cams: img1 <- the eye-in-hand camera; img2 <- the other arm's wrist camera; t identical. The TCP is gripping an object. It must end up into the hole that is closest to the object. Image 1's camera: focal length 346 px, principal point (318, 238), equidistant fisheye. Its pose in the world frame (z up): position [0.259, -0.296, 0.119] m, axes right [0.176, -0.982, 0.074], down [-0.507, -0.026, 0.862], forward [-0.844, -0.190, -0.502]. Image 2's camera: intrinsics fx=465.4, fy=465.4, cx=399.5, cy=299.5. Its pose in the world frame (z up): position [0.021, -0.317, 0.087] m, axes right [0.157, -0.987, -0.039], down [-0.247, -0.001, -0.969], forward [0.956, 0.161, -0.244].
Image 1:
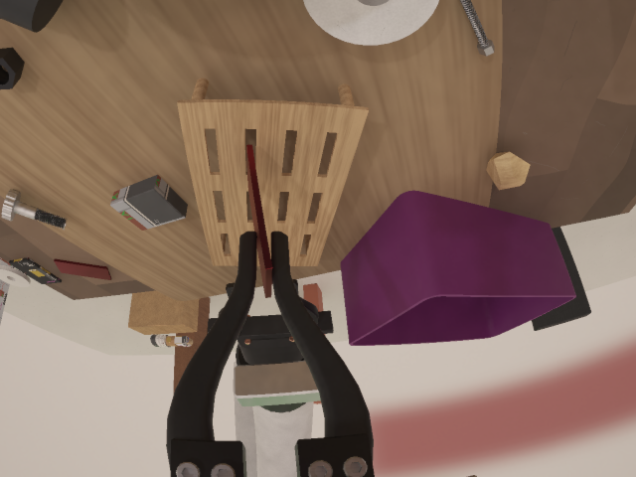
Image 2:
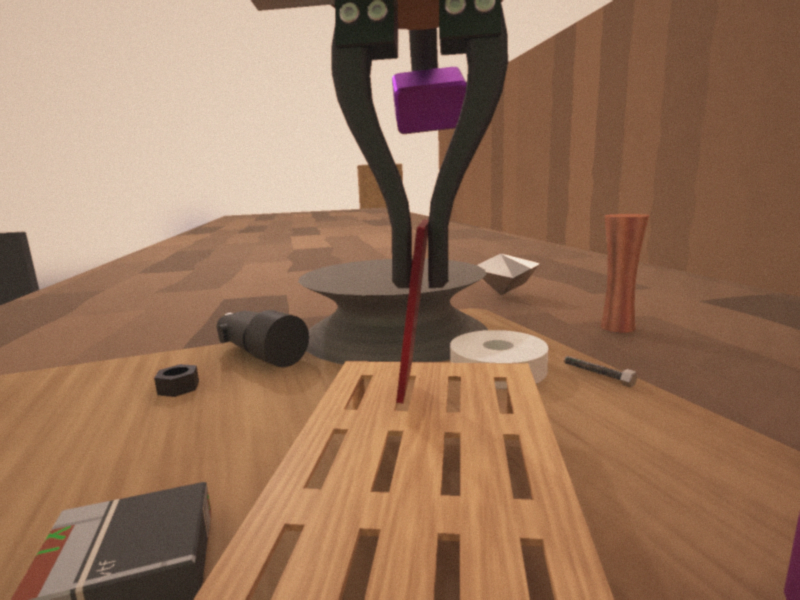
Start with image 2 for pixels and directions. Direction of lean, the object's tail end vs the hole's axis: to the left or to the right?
right

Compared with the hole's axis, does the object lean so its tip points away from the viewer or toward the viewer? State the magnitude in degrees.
away, 1.3°

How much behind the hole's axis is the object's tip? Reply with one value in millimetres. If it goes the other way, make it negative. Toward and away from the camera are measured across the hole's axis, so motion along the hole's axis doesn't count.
-3

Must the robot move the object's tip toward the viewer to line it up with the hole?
no
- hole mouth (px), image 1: (250, 153)
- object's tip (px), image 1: (249, 165)
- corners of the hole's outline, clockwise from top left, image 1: (244, 128), (256, 129), (255, 175), (245, 174)
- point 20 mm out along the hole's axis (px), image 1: (248, 192)
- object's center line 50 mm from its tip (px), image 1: (267, 280)
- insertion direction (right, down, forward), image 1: [-0.07, -0.86, 0.50]
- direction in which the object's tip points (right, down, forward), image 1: [-0.22, -0.86, 0.47]
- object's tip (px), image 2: (403, 385)
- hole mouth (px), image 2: (406, 391)
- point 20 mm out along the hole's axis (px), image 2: (403, 333)
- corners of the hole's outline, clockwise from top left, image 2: (404, 375), (416, 375), (408, 411), (393, 410)
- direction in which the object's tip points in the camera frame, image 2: [-0.11, 0.96, 0.26]
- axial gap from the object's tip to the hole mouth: 4 mm
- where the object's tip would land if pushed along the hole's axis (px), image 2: (404, 396)
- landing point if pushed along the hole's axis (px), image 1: (250, 159)
